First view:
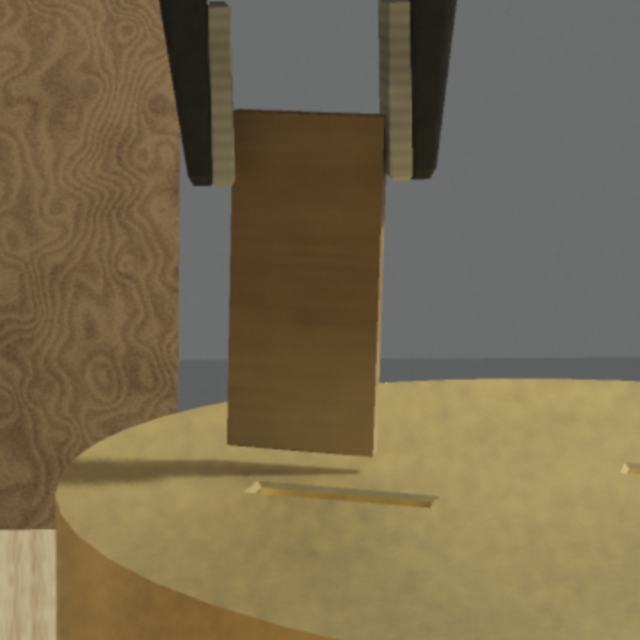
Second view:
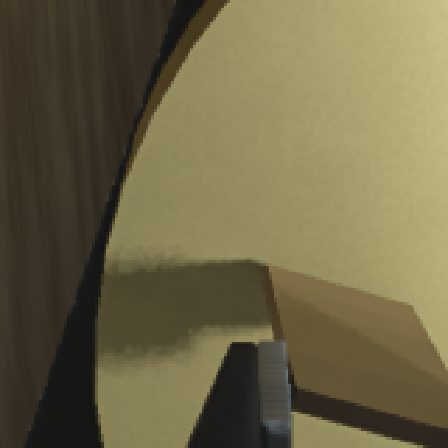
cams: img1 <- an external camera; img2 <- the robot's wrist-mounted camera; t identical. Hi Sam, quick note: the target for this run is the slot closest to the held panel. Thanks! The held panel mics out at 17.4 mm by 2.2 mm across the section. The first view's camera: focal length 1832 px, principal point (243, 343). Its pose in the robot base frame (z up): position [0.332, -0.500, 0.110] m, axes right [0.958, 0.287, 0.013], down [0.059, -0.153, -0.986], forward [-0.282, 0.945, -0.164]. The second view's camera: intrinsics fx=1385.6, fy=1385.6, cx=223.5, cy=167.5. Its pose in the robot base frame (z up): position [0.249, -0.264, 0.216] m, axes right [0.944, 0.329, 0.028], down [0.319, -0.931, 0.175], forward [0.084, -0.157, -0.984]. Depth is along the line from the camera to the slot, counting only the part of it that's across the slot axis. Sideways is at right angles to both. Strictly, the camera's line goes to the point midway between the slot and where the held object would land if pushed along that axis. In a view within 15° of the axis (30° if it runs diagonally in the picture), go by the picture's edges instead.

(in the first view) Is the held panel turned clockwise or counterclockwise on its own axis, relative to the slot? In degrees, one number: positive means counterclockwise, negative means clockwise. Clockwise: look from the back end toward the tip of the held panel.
2

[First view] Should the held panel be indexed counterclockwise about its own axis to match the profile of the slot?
no

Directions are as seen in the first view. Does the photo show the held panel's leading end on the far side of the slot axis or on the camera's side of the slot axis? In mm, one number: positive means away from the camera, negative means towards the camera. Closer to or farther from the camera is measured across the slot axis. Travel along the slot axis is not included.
13

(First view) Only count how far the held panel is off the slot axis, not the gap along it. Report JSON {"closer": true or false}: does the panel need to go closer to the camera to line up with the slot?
{"closer": true}

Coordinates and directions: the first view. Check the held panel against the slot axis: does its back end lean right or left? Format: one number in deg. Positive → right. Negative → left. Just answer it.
0

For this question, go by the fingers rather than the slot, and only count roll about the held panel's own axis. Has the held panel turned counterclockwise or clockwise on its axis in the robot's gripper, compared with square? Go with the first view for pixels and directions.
clockwise
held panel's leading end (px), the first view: (301, 449)
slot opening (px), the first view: (341, 494)
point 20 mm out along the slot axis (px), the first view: (345, 314)
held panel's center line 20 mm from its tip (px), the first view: (305, 280)
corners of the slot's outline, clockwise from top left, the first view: (250, 491), (261, 482), (433, 496), (425, 506)
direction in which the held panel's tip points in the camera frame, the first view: [-0.02, 0.98, 0.20]
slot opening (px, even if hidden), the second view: (363, 395)
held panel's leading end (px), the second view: (337, 292)
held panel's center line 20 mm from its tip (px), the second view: (359, 351)
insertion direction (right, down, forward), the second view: [-0.03, -0.18, 0.98]
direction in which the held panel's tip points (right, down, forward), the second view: [-0.03, -0.21, 0.98]
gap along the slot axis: 2 mm
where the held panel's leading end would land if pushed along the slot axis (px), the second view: (335, 288)
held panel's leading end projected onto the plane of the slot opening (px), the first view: (301, 466)
